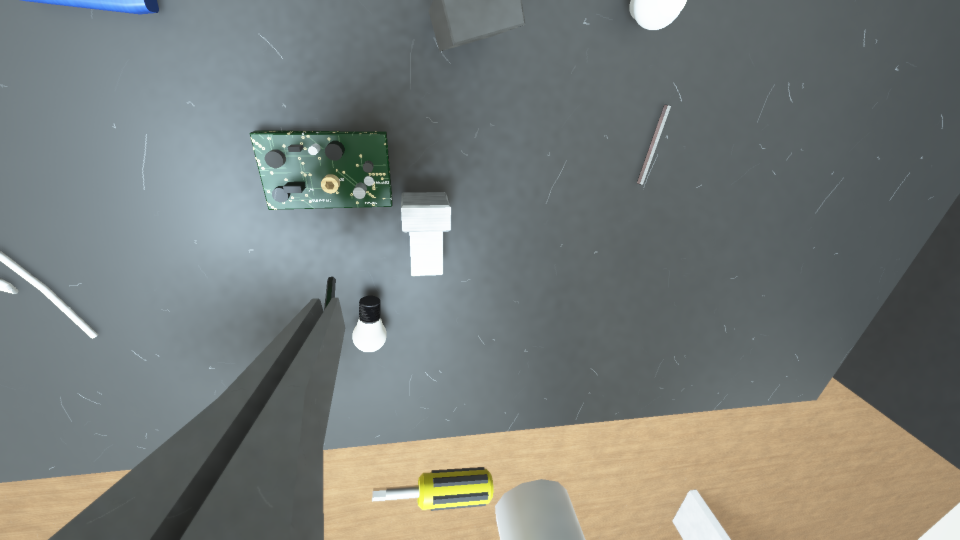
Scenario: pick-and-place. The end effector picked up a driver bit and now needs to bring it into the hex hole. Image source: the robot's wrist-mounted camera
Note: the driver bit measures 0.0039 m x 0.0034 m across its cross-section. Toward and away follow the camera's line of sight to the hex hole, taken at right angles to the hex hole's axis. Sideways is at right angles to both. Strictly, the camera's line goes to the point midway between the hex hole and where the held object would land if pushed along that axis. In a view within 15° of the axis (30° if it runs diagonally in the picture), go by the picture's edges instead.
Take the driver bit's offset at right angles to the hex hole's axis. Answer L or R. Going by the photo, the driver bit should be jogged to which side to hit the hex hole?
L
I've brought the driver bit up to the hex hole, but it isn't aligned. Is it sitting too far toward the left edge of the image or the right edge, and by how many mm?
The right edge, 17.5 mm
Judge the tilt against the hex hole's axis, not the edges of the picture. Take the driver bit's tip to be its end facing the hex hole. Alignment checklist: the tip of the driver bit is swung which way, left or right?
left
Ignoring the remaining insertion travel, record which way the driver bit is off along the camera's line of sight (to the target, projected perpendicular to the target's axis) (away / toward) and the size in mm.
Away, 36.3 mm
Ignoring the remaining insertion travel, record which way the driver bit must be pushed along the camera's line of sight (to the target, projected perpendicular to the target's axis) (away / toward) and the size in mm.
Toward, 36.3 mm
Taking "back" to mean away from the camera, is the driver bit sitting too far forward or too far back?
too far back
